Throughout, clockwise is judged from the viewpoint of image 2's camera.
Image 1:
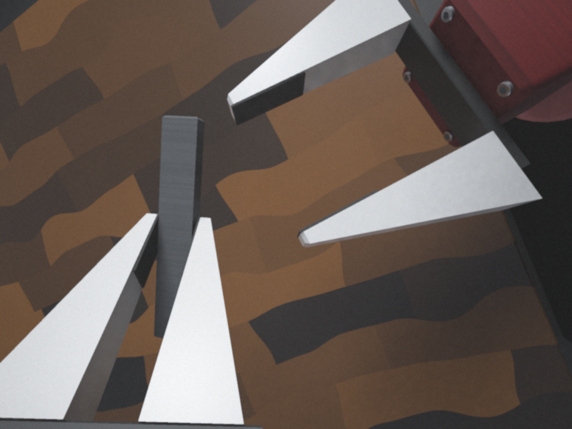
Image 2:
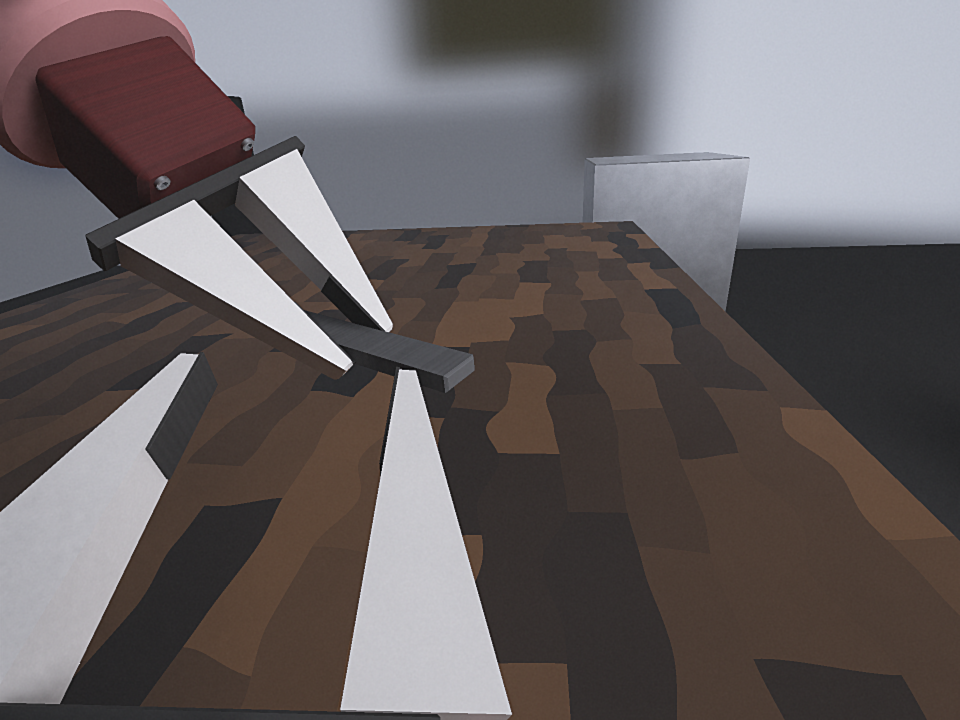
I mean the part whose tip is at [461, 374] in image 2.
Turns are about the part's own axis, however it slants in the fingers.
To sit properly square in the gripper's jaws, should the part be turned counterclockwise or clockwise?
Counterclockwise

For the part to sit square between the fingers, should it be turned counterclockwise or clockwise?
Counterclockwise
